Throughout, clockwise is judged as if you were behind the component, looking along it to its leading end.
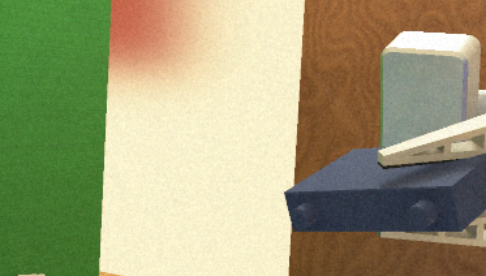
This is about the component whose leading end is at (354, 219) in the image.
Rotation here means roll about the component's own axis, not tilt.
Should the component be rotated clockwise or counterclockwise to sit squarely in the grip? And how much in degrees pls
Counterclockwise, 15.7°

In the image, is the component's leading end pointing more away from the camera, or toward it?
Toward
